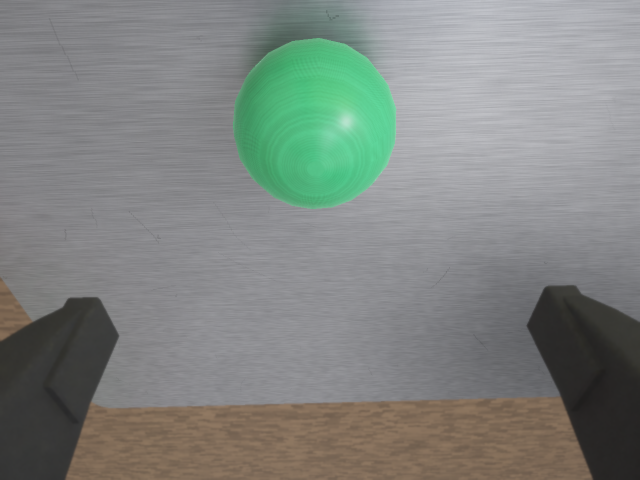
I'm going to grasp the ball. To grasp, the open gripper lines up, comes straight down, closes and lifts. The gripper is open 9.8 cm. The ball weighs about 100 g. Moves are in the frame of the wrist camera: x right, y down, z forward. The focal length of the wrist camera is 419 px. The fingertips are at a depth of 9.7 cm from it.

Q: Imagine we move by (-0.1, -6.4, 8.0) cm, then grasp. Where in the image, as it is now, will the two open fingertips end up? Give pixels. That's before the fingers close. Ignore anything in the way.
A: (202, 130) and (435, 125)

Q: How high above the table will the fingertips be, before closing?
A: 3.6 cm

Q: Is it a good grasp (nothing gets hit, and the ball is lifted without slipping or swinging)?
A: Yes

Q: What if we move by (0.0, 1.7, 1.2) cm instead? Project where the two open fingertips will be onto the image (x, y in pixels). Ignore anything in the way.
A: (135, 372) and (511, 363)

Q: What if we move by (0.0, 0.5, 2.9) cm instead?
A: (158, 314) and (485, 306)
